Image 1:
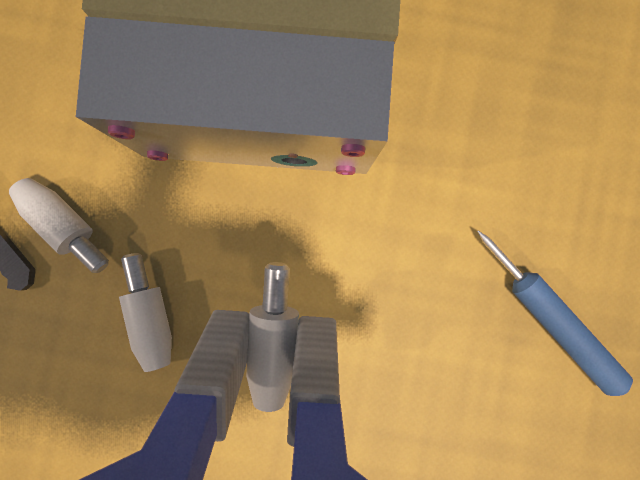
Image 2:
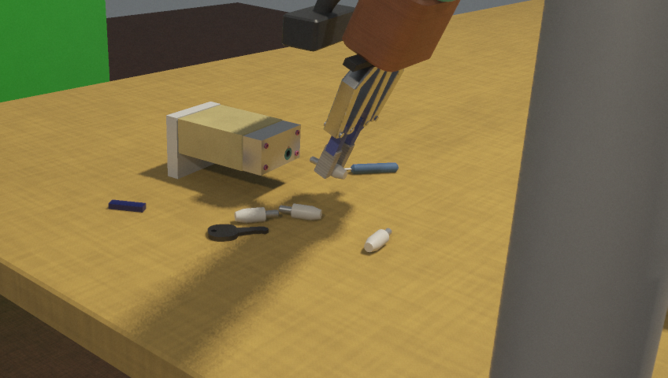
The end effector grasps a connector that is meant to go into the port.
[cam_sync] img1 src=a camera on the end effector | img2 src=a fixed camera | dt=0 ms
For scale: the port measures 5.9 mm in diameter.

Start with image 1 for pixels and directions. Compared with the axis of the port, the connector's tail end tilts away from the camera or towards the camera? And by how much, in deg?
Away, 11°
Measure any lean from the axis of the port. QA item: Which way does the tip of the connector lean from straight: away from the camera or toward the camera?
The tip leans 11° toward the camera.
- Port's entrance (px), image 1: [294, 161]
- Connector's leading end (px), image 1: [277, 263]
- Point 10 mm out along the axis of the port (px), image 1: [290, 204]
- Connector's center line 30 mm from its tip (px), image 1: [269, 391]
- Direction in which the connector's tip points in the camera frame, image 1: [0.08, -0.99, -0.14]
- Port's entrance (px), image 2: [288, 153]
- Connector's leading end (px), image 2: [311, 158]
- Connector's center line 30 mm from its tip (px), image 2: [342, 173]
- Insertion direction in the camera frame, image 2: [-0.85, -0.24, 0.46]
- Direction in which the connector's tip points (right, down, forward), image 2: [-0.83, -0.41, 0.39]
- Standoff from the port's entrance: 23.4 mm
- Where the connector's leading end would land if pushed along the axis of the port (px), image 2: [286, 152]
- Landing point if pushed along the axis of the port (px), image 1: [285, 158]
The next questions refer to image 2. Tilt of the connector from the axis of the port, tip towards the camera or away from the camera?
Towards
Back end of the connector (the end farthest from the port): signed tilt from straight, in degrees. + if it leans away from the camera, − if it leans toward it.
4°
